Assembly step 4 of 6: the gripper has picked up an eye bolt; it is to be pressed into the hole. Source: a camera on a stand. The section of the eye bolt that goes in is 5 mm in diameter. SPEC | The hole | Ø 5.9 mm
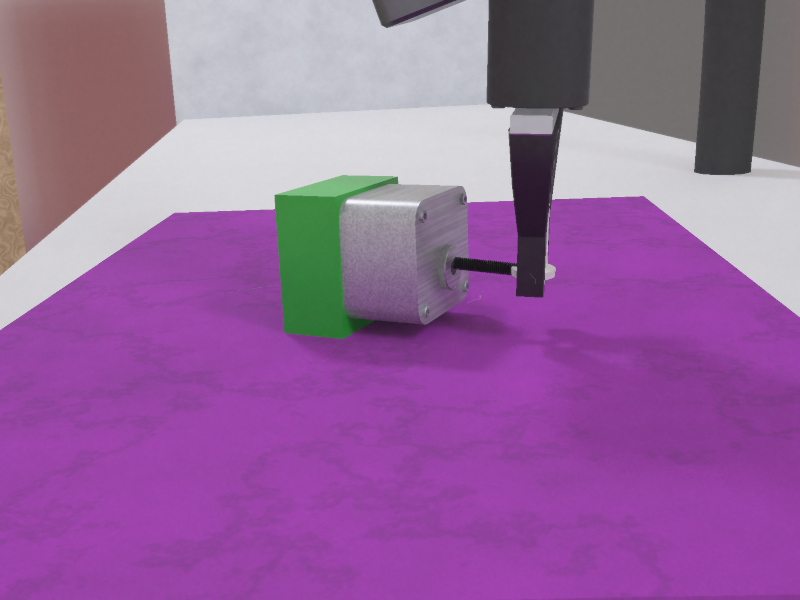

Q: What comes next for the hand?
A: Swing the eye bolt's tail end 2.5 degrees toward the top of the picture and 3.3 degrees to the near side, pivoting on its tip. Shift the eye bolt 1.8 mm toward the bottom of the picture and 0.6 mm to the far side. Then slide it straight in.
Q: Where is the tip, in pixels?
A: [454, 262]
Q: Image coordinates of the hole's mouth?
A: [453, 267]
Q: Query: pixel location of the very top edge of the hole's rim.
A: [454, 259]
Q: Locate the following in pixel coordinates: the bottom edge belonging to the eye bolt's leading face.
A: [454, 269]
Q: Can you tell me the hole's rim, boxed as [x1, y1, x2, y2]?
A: [450, 259, 456, 275]
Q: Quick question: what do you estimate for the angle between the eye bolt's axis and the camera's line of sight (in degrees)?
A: 71.2
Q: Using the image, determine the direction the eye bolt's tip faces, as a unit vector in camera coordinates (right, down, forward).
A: [-0.92, -0.12, 0.37]
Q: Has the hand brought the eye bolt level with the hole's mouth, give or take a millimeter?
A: Yes
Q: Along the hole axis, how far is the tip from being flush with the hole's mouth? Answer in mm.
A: 0.5 mm
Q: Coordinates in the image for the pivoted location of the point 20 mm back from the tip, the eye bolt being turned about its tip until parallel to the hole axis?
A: [504, 266]
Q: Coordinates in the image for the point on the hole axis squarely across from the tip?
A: [455, 267]
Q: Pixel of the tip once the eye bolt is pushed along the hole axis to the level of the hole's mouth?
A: [453, 262]
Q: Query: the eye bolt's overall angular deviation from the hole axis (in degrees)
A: 4.2
